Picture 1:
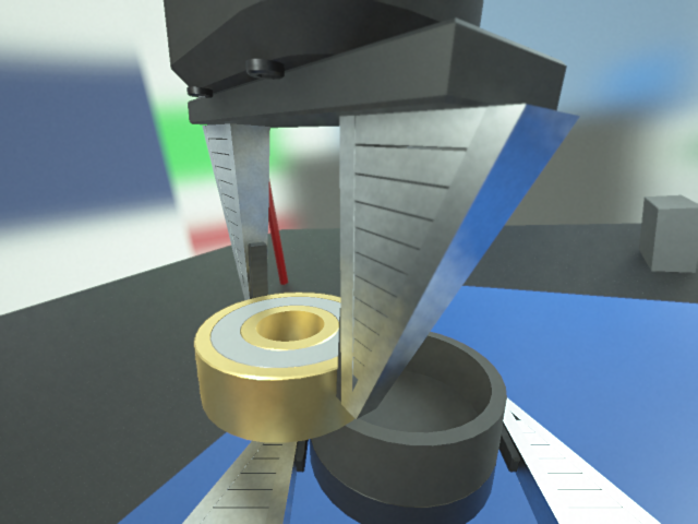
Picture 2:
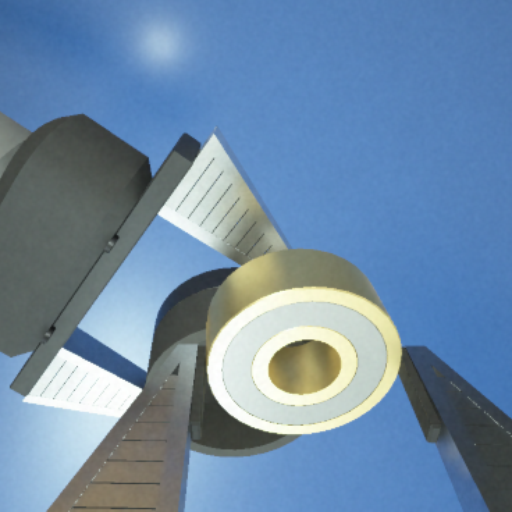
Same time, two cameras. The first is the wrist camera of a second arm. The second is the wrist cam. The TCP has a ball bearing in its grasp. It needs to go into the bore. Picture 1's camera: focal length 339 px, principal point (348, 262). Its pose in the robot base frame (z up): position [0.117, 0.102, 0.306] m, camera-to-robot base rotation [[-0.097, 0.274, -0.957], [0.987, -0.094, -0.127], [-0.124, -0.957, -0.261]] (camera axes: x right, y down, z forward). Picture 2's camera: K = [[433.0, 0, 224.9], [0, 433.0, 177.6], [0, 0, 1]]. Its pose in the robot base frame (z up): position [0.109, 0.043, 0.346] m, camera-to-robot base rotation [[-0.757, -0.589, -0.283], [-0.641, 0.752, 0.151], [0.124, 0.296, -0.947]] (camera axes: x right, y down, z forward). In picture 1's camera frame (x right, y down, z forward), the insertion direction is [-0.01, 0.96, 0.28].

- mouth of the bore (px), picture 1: (403, 370)
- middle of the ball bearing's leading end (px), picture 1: (292, 376)
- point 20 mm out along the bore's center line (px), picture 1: (407, 298)
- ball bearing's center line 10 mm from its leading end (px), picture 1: (291, 340)
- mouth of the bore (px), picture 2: (237, 396)
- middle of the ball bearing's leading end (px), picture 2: (292, 322)
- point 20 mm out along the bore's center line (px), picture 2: (242, 472)
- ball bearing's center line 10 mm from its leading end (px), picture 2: (300, 353)
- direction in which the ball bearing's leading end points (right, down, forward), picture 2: [-0.03, -0.39, 0.92]
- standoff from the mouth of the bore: 0.1 mm
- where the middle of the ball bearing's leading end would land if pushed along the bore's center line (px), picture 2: (292, 321)
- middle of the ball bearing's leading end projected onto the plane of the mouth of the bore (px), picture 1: (292, 376)
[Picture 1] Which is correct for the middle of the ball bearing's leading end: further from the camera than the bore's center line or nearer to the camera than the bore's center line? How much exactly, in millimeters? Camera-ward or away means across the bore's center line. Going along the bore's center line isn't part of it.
3.6 mm nearer
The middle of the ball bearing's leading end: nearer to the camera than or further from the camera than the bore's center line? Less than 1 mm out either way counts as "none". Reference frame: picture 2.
nearer
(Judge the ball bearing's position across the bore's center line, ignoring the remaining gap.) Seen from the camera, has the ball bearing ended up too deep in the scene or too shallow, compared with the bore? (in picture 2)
Too shallow
